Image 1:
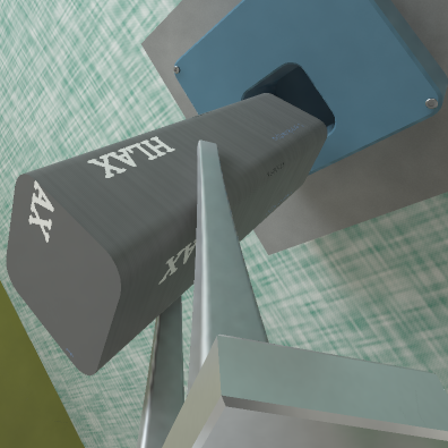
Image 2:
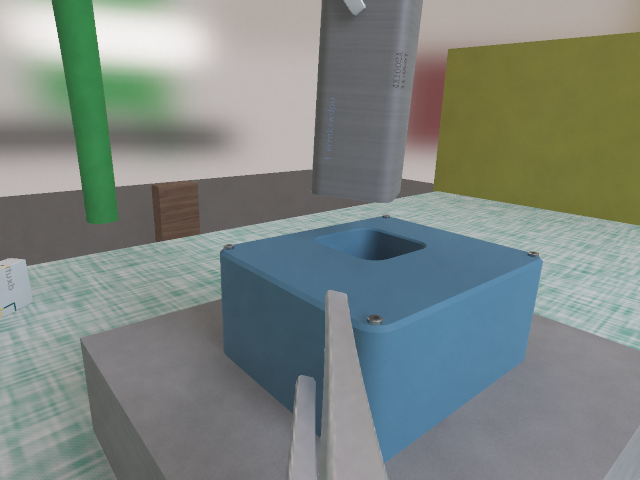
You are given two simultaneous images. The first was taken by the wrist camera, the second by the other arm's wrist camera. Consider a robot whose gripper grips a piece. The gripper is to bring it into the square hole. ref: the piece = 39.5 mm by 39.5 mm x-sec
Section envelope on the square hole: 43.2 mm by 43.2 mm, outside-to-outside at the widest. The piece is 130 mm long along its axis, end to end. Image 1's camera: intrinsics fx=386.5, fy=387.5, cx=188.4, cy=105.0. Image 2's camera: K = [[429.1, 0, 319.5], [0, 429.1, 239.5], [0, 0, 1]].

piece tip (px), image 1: (279, 140)
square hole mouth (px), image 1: (285, 112)
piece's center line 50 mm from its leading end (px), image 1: (227, 171)
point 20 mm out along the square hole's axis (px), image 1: (270, 120)
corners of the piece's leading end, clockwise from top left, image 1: (260, 88), (332, 126), (298, 193), (234, 152)
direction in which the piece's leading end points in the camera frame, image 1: [0.60, -0.17, 0.78]
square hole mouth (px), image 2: (370, 242)
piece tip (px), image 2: (357, 191)
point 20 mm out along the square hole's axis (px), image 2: (372, 202)
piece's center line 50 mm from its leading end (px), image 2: (366, 86)
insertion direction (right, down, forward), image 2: [-0.03, 0.96, 0.29]
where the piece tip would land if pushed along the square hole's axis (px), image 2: (354, 237)
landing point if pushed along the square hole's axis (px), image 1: (296, 128)
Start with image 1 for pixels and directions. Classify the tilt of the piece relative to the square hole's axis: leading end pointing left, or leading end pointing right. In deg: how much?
right, 2 degrees
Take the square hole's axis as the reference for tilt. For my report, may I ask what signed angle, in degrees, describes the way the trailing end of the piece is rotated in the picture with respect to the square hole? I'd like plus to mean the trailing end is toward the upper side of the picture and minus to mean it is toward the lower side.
+2°
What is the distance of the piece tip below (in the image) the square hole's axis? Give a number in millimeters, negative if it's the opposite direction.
8.3
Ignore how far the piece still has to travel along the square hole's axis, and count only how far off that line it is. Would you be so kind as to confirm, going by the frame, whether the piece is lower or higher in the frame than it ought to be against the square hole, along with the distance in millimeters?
Lower, 8.3 mm
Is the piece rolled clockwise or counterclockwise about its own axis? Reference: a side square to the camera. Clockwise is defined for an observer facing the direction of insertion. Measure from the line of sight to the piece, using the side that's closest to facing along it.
counterclockwise
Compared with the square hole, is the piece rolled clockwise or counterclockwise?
counterclockwise
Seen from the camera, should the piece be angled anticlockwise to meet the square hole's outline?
No
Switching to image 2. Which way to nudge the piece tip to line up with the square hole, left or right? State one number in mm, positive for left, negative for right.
-7.9
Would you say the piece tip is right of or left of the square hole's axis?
left
